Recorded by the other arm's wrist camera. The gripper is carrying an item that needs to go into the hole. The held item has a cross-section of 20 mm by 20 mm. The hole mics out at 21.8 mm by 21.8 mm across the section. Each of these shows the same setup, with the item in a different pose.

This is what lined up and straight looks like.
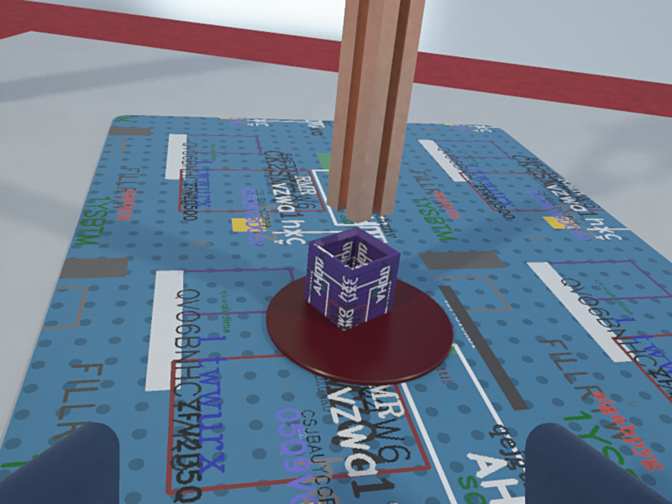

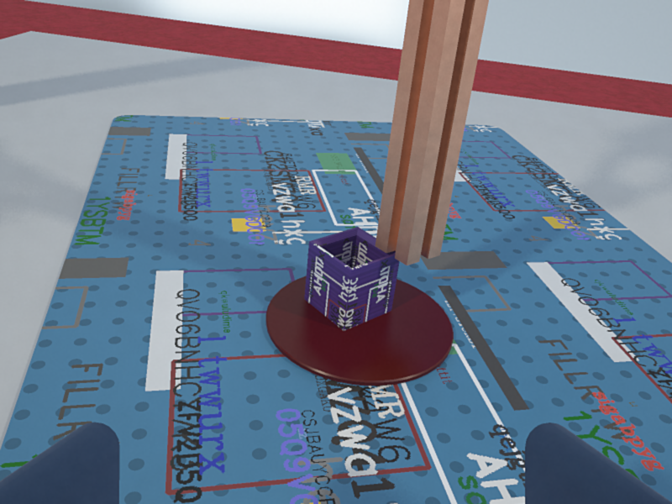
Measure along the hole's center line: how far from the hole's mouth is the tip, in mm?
1 mm

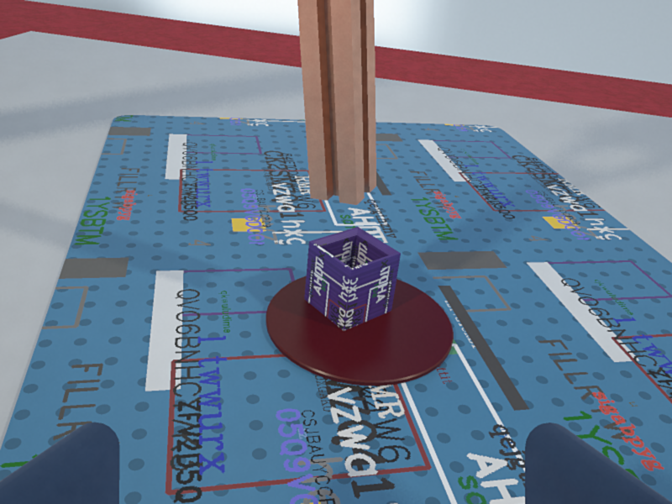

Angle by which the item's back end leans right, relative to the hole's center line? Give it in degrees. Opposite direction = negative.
-8

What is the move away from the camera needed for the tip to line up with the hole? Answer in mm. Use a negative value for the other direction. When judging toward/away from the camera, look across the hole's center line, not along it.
7

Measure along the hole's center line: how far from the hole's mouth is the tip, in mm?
28 mm

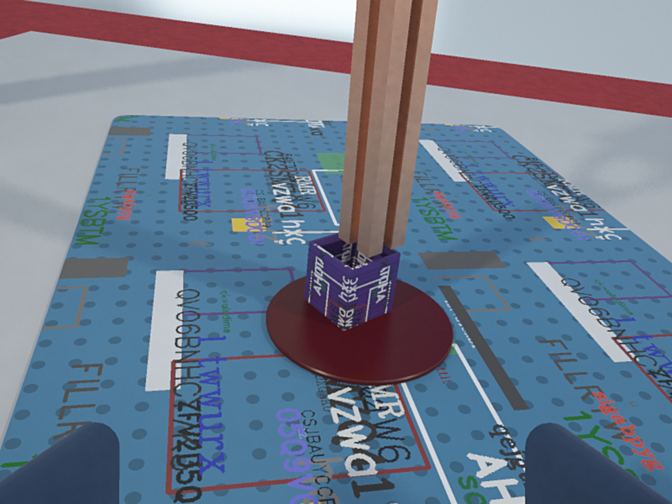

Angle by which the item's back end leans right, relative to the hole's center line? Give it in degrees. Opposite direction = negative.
-1

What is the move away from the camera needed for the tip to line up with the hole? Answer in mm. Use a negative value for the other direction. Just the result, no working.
2

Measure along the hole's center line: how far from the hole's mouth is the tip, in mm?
5 mm
